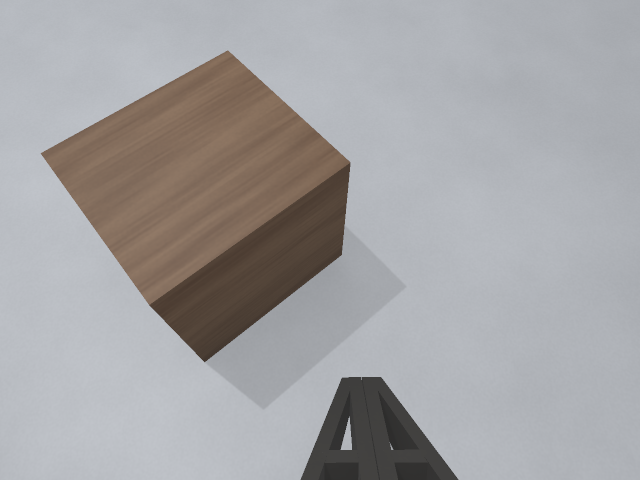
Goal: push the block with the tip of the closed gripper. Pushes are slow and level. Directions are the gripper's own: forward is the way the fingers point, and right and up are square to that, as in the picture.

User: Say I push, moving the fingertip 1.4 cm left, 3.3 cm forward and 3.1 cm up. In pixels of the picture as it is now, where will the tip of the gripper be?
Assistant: [304, 224]

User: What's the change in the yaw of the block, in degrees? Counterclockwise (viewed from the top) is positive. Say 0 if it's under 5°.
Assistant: 17
